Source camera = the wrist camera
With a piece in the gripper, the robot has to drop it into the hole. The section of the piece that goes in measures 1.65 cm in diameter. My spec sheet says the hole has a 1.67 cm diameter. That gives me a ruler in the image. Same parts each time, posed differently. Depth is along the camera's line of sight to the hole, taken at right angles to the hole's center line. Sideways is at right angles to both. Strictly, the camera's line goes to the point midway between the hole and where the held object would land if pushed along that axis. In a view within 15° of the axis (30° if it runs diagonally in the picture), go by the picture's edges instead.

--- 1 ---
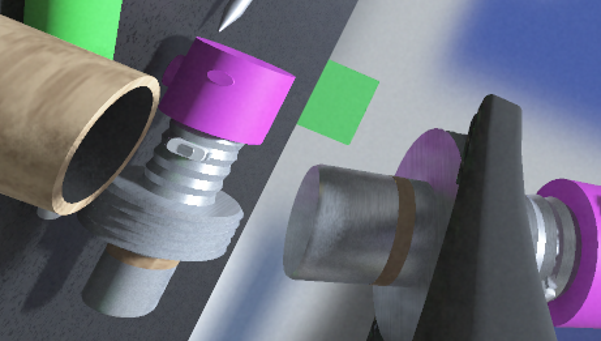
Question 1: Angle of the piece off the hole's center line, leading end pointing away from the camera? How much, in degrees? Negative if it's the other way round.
-17

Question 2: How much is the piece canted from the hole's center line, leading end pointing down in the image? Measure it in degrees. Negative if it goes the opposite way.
+13

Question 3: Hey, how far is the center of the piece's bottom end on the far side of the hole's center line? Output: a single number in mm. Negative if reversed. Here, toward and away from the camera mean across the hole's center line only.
+4.8

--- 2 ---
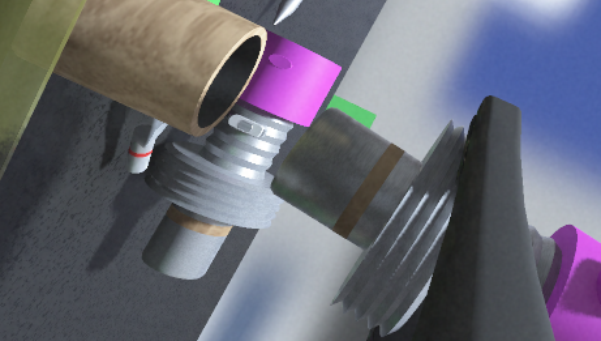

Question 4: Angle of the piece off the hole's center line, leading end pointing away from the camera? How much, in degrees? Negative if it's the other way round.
+1

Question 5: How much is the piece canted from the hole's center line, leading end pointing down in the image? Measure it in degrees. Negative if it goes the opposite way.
-7

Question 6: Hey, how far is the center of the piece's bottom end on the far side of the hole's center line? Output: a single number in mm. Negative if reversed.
+2.3

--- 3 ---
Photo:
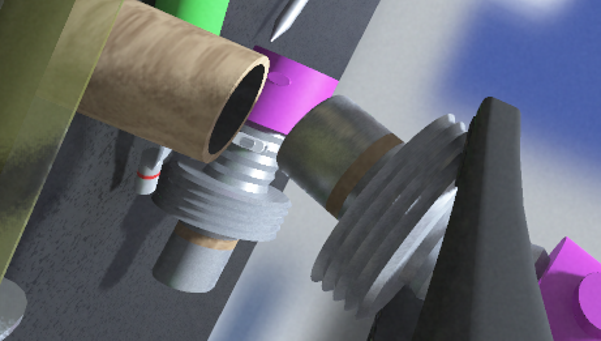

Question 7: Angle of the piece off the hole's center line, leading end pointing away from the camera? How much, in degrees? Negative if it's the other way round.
+14

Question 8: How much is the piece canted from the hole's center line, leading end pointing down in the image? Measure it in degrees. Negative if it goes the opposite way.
-16

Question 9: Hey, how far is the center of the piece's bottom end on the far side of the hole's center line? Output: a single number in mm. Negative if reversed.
+1.9

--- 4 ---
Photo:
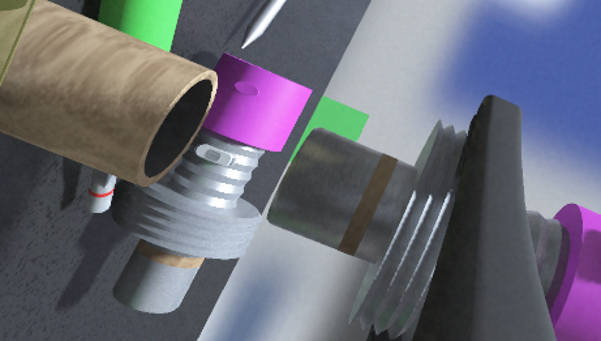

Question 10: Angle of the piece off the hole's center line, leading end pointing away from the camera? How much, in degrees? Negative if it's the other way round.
0

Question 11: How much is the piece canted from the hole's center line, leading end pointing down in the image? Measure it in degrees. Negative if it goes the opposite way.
0

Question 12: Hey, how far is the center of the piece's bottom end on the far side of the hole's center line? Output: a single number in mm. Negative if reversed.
0.0
